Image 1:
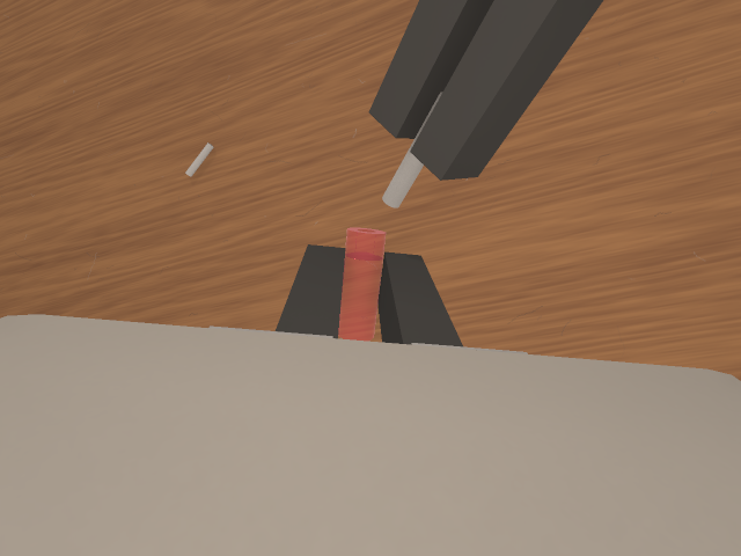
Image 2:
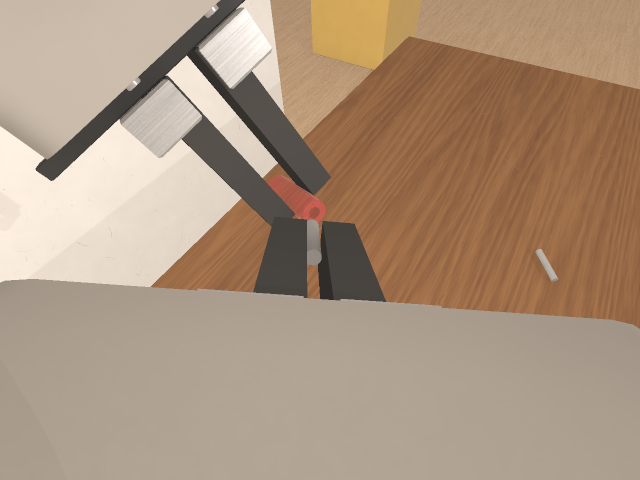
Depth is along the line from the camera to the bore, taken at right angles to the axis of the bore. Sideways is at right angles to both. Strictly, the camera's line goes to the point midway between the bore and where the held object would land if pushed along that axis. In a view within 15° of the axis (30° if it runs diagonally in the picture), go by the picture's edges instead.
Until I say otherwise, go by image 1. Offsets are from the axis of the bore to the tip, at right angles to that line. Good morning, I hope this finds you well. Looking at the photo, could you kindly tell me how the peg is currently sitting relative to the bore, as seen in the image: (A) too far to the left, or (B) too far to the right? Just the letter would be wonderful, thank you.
B
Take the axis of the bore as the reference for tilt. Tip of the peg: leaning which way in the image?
Left
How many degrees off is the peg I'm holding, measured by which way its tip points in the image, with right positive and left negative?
-20°
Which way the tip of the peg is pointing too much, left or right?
It points too much to the left.
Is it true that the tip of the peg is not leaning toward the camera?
Yes
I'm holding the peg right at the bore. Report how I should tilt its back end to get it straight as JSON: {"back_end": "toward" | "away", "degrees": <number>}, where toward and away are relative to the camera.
{"back_end": "away", "degrees": 27}
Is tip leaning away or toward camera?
away
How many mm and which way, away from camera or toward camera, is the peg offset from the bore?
4.7 mm toward the camera.
